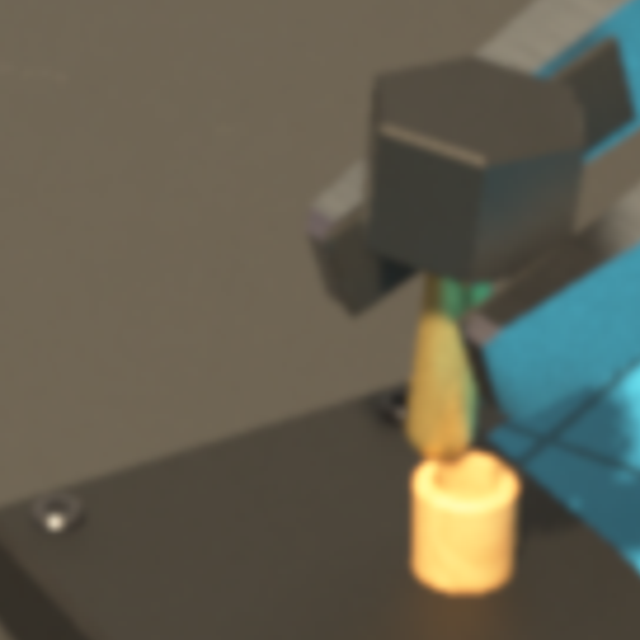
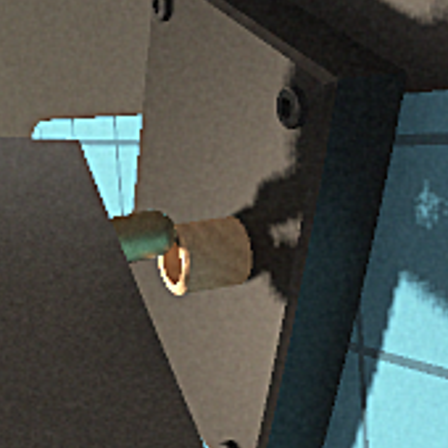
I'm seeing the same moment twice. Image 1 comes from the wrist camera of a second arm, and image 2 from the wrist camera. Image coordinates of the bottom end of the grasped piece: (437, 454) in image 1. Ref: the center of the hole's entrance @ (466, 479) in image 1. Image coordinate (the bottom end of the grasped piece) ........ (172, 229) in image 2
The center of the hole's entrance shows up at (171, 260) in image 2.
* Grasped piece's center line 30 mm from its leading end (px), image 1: (474, 153)
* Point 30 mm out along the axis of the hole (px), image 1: (477, 177)
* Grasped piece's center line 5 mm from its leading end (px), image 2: (135, 237)
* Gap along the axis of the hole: 0 mm
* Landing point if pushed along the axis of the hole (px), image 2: (174, 229)
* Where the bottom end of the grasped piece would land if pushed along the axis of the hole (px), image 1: (436, 456)

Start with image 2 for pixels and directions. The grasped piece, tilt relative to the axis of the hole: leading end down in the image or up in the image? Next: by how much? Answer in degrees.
Up, 3.7 deg

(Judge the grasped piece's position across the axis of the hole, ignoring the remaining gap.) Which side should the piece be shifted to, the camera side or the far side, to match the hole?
The far side, 2 mm.

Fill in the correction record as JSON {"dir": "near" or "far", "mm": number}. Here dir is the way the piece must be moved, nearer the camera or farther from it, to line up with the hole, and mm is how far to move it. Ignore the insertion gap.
{"dir": "far", "mm": 2}

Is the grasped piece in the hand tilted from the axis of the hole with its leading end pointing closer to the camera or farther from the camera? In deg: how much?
Farther, 2.5 deg
